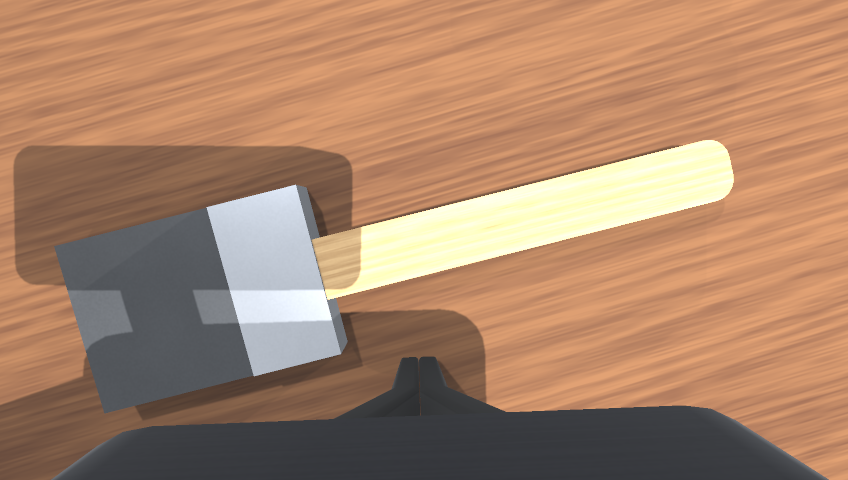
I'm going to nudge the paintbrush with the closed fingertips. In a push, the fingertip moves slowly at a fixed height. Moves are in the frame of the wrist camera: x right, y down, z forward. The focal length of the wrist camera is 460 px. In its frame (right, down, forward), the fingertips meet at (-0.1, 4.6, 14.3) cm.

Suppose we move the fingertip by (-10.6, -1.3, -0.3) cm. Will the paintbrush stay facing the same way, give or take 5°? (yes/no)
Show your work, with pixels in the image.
The push goes from (419, 387) to (69, 348).
In the image, it goes mostly left.
The center of mass is at (335, 264).
The push's line passes below the center of mass.
Pushing left, below the center of mass, turns it clockwise.
Answer: no
